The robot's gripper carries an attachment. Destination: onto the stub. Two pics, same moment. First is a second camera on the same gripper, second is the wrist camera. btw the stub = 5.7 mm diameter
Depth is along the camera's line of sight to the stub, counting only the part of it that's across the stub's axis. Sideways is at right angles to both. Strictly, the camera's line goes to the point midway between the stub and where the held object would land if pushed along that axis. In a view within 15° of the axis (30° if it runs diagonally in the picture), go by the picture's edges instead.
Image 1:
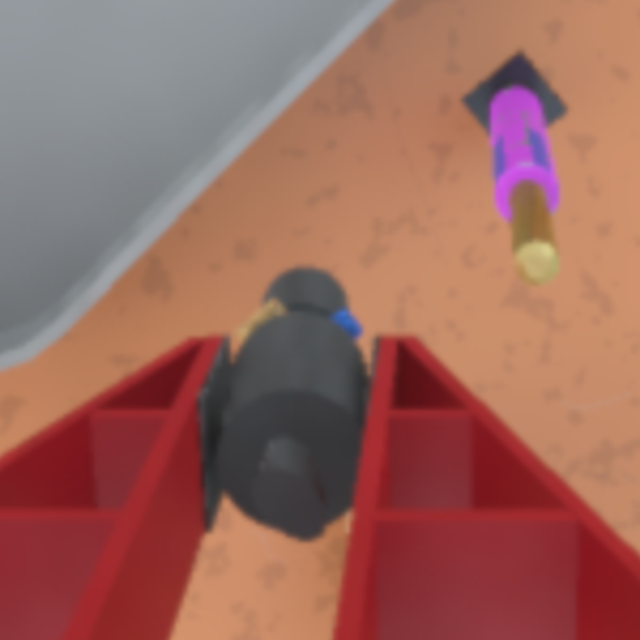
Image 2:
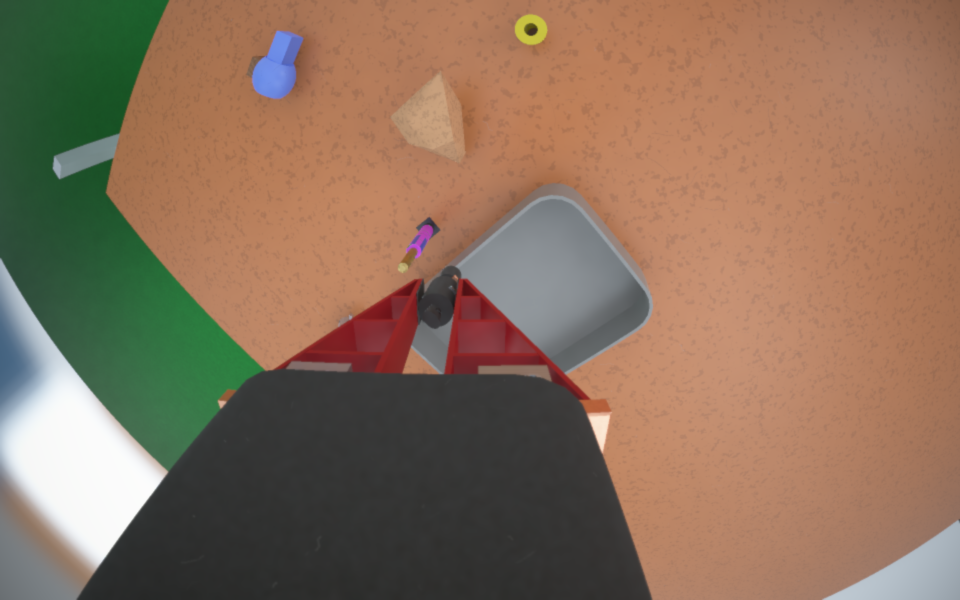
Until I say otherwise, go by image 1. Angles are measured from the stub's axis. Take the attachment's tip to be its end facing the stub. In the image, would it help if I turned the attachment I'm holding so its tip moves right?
Yes

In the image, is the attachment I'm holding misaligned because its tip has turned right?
No

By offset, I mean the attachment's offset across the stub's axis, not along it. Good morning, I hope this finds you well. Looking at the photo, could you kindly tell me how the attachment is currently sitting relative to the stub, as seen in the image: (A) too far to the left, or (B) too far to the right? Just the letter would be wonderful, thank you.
A

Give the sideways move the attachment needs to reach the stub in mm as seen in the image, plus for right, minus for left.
+27 mm

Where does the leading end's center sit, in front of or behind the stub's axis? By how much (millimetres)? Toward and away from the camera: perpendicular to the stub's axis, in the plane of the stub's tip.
Behind, 3 mm

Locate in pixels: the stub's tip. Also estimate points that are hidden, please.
(537, 266)

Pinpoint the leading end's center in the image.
(305, 307)

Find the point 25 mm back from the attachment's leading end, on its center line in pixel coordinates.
(299, 377)

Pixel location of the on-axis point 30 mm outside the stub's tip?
(547, 338)

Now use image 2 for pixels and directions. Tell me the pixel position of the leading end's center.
(451, 275)

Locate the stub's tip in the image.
(402, 268)

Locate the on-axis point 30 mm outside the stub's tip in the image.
(391, 286)

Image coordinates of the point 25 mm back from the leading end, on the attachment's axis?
(444, 291)

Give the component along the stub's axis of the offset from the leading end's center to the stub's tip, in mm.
16 mm

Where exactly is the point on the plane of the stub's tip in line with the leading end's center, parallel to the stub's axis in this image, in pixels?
(453, 266)

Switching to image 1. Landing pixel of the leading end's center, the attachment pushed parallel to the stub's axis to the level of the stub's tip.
(316, 272)

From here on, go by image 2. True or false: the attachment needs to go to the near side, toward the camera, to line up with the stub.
False
